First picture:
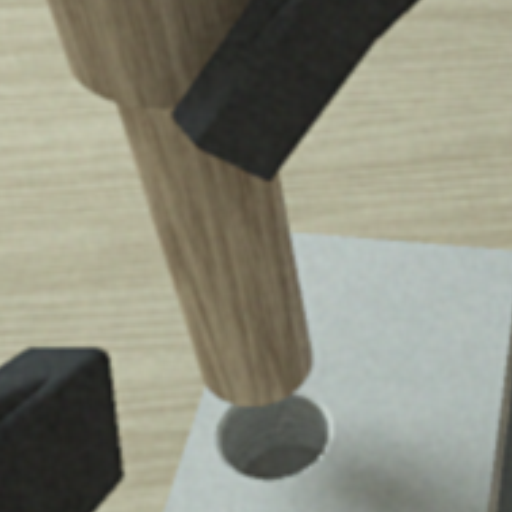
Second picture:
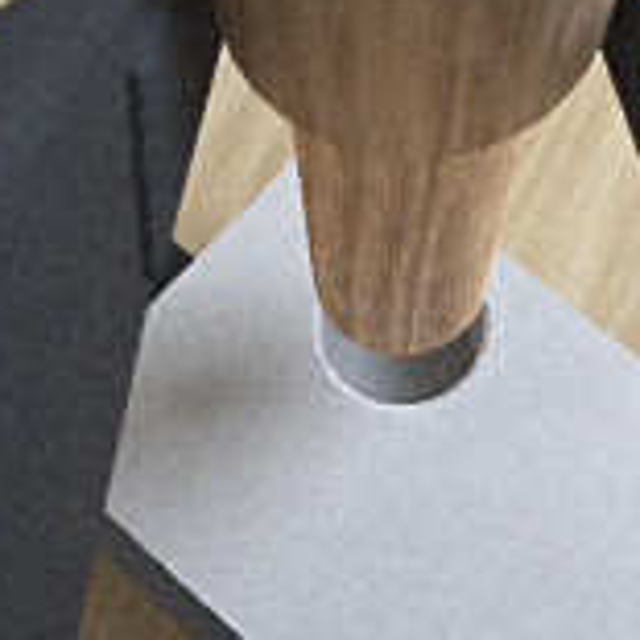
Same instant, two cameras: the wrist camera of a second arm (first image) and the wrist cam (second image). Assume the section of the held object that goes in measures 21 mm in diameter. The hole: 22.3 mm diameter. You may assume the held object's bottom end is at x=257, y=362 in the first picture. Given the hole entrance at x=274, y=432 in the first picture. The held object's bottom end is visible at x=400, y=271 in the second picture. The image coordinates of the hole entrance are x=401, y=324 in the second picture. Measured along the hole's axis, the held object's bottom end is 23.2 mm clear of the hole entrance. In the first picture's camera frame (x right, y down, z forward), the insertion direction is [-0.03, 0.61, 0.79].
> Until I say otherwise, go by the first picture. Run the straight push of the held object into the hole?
Yes. It's lined up and straight, so guide it straight in.
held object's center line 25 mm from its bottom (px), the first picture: x=234, y=270
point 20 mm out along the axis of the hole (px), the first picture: x=259, y=371
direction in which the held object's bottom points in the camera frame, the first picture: [-0.03, 0.61, 0.79]
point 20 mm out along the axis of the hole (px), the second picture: x=403, y=279
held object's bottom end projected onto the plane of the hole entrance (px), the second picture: x=398, y=324
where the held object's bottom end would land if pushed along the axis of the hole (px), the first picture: x=275, y=433
